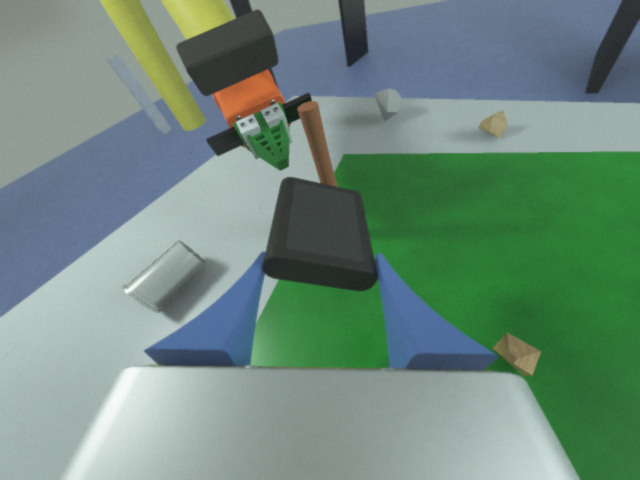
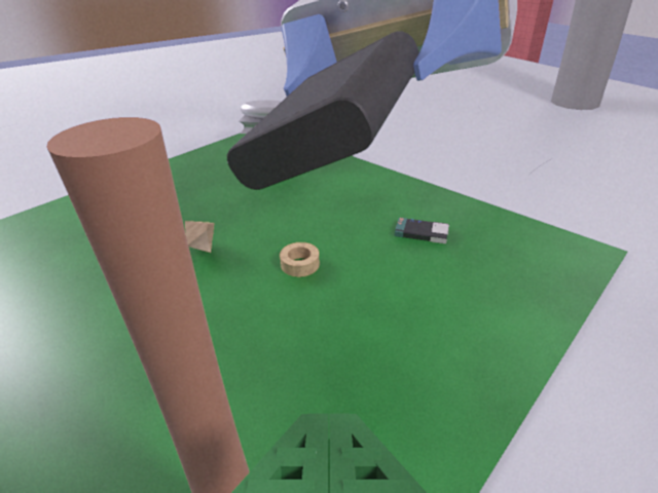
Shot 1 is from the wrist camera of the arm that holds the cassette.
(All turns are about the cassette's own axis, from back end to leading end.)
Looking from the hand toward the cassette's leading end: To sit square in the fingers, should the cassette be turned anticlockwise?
Yes
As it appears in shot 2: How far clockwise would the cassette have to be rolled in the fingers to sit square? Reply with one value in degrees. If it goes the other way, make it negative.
13.8
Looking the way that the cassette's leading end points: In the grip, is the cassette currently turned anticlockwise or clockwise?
Clockwise
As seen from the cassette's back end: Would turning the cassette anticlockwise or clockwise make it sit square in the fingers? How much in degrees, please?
Anticlockwise, 13.8°
